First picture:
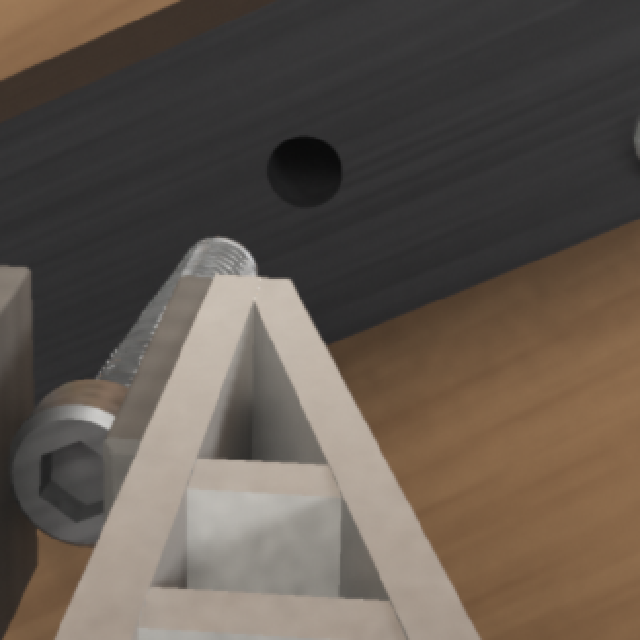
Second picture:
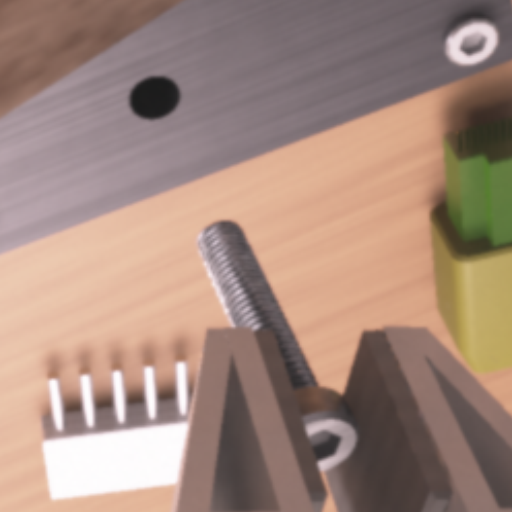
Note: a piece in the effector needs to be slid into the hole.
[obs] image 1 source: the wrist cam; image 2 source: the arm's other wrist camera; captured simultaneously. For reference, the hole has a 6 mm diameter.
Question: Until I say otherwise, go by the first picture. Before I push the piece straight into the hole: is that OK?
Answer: No. Tilt the piece's rear end 6 degrees right, pivoting on its tip. Shift the piece 3.3 mm right. Then push it straight in.
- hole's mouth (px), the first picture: (305, 171)
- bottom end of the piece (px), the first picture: (221, 271)
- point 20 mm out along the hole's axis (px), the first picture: (274, 267)
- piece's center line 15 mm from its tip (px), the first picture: (155, 367)
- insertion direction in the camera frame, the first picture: [0.05, -0.27, 0.96]
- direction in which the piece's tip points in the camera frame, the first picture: [0.14, -0.25, 0.96]
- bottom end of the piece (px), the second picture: (219, 237)
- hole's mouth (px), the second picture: (154, 98)
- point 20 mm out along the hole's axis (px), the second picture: (184, 200)
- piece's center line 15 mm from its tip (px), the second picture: (266, 338)
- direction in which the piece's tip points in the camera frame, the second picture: [-0.15, -0.62, 0.77]
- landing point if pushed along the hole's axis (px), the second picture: (178, 108)
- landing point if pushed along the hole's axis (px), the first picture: (267, 153)
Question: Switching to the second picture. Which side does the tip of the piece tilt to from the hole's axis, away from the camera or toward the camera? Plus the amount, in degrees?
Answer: 3 degrees toward
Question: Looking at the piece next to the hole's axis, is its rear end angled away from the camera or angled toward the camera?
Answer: away
